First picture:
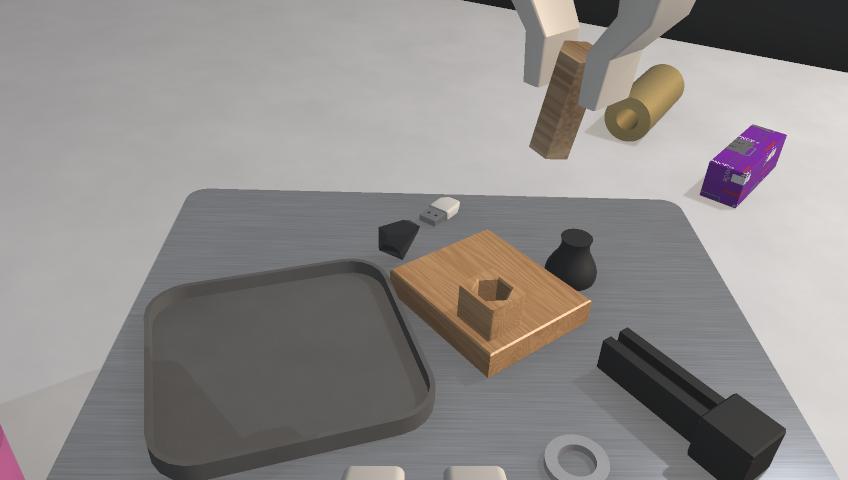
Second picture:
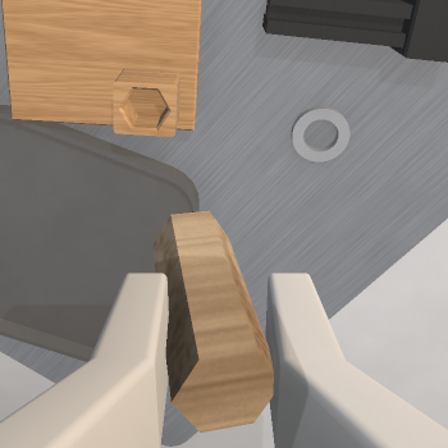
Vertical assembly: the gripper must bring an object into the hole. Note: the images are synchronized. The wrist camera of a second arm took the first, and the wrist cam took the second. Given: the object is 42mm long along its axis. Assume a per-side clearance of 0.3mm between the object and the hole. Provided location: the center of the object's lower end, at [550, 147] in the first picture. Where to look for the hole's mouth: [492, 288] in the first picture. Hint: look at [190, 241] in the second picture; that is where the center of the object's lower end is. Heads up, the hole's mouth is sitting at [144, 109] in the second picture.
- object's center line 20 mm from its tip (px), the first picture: [565, 103]
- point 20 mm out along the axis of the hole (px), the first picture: [496, 255]
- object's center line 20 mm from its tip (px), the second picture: [205, 299]
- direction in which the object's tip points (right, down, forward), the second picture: [-0.19, -0.34, 0.92]
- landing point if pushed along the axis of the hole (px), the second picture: [201, 114]
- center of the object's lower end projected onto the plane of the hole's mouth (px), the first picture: [524, 314]
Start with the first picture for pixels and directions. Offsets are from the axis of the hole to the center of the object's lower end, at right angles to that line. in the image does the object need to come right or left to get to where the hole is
left
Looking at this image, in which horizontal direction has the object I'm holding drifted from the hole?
To the right.
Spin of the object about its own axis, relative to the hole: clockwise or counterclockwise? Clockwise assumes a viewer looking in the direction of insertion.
counterclockwise
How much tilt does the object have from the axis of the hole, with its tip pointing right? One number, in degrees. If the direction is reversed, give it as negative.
-9
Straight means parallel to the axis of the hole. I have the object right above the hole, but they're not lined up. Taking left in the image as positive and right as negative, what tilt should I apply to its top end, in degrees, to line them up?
9°
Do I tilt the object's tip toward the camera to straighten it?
Yes.
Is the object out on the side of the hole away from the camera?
No
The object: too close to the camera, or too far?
Too close
